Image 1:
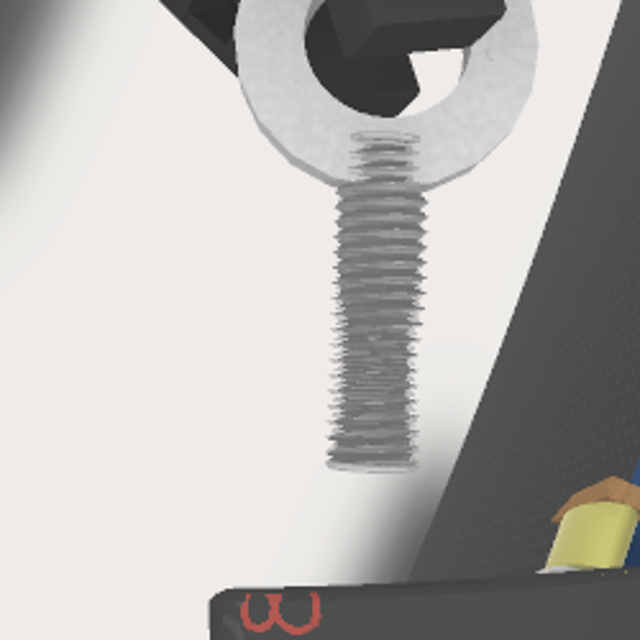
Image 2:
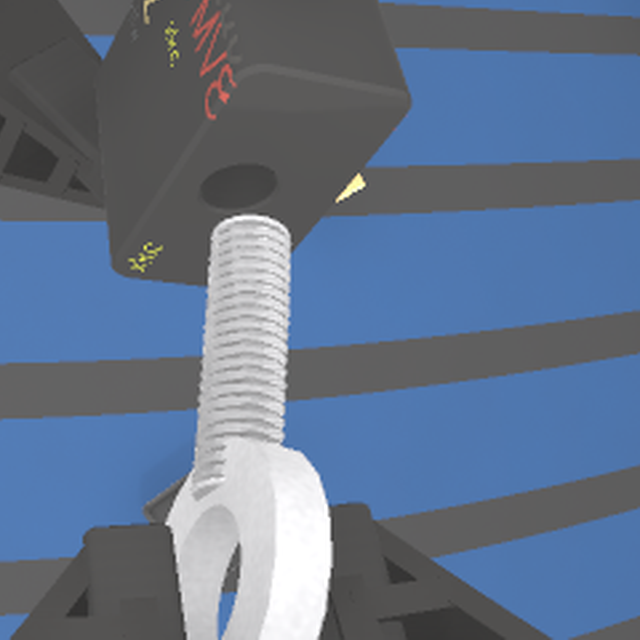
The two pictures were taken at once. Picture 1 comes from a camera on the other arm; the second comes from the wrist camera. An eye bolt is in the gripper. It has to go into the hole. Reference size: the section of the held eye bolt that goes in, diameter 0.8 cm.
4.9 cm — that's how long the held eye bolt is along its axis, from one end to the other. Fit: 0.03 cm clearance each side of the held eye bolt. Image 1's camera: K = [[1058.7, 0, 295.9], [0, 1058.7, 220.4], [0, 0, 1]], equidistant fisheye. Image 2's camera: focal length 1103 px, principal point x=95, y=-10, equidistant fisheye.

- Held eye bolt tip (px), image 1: x=371, y=469
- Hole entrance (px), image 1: x=437, y=584
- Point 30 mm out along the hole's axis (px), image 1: x=419, y=245
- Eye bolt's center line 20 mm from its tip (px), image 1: x=380, y=229
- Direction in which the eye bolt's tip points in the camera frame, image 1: [-0.04, 0.99, -0.14]
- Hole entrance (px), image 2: x=239, y=189
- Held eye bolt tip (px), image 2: x=251, y=235
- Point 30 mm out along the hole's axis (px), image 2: x=283, y=444
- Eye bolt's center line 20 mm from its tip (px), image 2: x=241, y=419
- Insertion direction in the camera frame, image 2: [-0.07, -0.69, 0.72]
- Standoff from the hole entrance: 10 mm
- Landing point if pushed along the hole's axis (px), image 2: x=236, y=156
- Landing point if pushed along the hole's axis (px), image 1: x=376, y=588
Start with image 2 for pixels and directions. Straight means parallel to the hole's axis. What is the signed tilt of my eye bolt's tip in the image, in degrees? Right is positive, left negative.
11°
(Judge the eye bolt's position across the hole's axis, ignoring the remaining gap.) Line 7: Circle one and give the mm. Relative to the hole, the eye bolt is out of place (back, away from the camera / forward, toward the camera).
Forward, toward the camera, 6 mm
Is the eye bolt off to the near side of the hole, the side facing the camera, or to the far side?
near
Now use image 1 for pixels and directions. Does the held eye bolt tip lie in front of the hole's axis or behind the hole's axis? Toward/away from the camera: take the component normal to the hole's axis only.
In front
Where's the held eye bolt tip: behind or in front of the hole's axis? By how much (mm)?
3 mm in front
